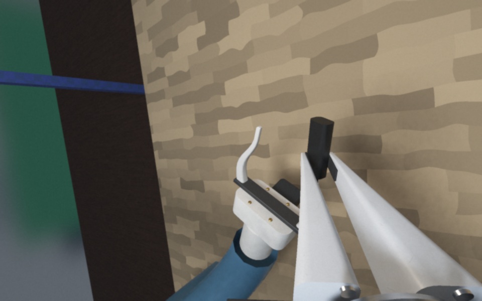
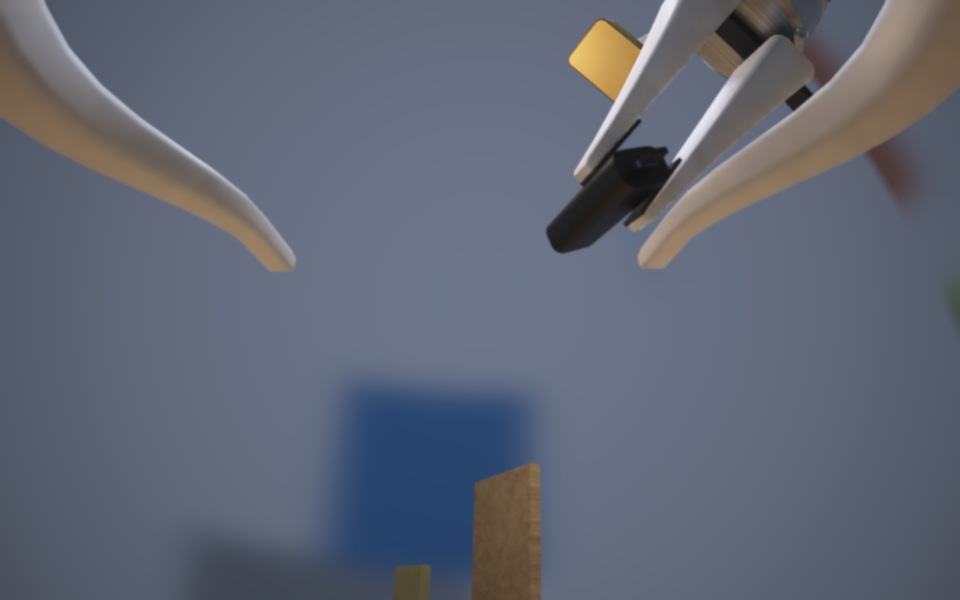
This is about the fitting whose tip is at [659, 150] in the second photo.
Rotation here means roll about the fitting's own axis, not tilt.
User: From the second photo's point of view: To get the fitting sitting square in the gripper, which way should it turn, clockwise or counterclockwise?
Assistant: Counterclockwise
